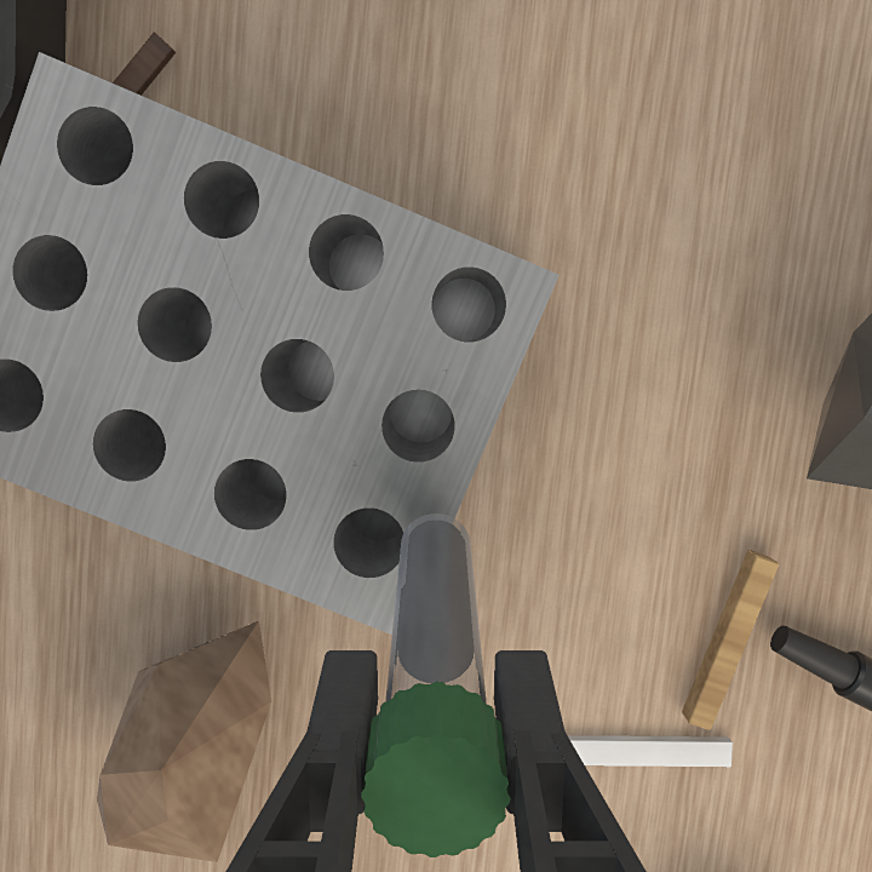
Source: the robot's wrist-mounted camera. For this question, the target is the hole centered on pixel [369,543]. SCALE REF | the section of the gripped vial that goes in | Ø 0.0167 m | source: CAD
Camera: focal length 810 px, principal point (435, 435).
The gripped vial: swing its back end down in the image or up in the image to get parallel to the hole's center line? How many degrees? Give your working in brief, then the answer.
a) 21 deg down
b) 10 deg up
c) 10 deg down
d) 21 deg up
Tip at (435, 544)
50 mm back along its center line: (435, 660)
If it were straight, that would be at (435, 615)
The difference has a component of 46.4 px down in the image
At about 5.35 px/mm, that's 46.4 / 5.35 = 8.7 mm
Its back end leans asin(8.7 / 50) = 10° that way, so its tip points up in the image
Final answer: b
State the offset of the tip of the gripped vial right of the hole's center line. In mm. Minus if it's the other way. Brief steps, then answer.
Tip at (435, 544), hole at (369, 543)
Gap along the axis ≈ 8.5 mm
Pushed straight in, it lands at (435, 535)
Its miss has a component of 66.6 px right
Scale that way ≈ 3.99 px/mm
Offset = 66.6 / 3.99 = 16.7 mm
Final answer: +16.7
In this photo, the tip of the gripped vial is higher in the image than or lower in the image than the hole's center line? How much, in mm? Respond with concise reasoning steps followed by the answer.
Tip at (435, 544), hole at (369, 543)
Gap along the axis ≈ 8.5 mm
Pushed straight in, it lands at (435, 535)
Its miss has a component of 7.4 px up in the image
Scale that way ≈ 3.9 px/mm
Offset = 7.4 / 3.9 = 1.9 mm
Final answer: 1.9 mm higher
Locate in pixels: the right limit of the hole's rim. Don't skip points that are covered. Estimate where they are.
(405, 543)
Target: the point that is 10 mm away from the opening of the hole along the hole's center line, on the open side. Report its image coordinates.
(365, 553)
